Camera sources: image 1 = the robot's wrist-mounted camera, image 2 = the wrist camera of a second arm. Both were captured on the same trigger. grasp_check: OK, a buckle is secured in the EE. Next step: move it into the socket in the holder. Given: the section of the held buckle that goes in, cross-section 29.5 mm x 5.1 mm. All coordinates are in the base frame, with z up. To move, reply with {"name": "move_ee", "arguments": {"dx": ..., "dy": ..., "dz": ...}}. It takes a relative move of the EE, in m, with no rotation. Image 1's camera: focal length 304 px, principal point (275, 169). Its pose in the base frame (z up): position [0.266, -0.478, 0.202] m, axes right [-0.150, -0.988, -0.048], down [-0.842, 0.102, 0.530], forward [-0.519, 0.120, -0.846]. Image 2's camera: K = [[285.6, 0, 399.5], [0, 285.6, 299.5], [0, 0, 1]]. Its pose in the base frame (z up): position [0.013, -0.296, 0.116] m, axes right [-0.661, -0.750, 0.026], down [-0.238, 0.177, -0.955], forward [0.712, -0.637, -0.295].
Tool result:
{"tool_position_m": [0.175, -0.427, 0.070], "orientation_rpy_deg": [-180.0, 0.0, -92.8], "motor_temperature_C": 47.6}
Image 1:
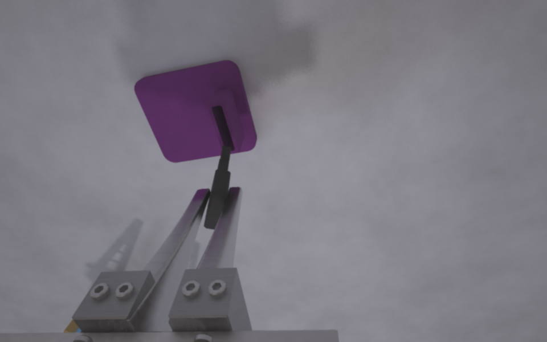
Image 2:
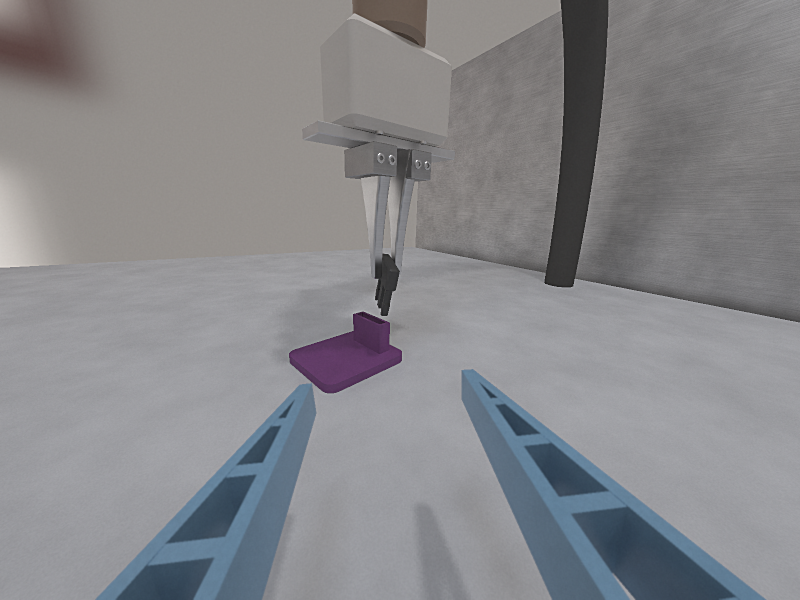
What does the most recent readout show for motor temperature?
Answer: 47.6 C
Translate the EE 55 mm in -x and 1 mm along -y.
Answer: {"name": "move_ee", "arguments": {"dx": -0.055, "dy": -0.001, "dz": 0.000}}
